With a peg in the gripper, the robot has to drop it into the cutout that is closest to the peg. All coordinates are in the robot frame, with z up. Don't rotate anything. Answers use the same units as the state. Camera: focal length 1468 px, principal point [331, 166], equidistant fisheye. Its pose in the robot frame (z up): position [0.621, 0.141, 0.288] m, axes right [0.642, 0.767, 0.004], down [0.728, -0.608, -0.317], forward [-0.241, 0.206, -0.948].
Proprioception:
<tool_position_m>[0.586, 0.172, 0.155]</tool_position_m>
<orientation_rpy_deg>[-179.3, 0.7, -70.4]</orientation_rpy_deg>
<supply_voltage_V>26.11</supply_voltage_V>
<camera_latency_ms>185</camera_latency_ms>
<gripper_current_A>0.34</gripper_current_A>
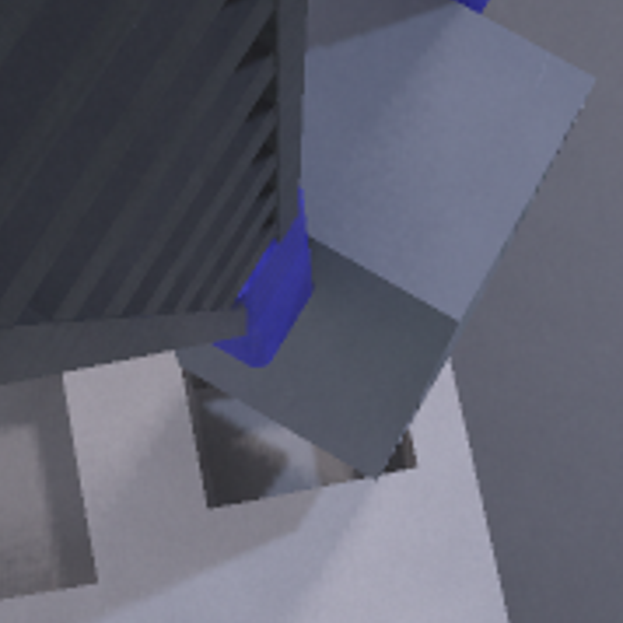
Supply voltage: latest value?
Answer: 26.11 V
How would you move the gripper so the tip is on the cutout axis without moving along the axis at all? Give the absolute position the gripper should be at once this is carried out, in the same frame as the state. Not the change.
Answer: [0.589, 0.165, 0.155]
